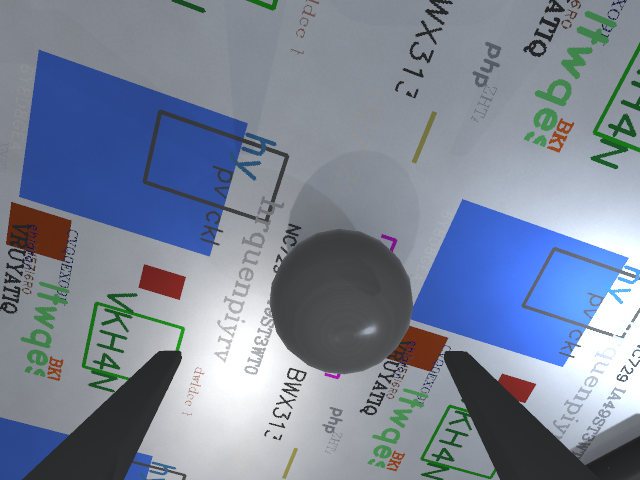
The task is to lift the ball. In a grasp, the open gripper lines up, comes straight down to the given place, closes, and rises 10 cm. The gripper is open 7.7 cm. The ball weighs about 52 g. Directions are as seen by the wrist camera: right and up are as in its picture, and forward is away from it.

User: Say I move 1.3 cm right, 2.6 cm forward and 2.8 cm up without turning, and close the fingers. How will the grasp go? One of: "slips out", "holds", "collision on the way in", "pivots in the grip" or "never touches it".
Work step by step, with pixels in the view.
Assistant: Open fingertips: (241, 257) and (459, 258)
Their height above the table: 3.7 cm
Way in: clear.
The fingers overlap it by 1.0 cm from their tips.
They meet a corner or a slope.
That's too steep for friction to hold.
Answer: slips out
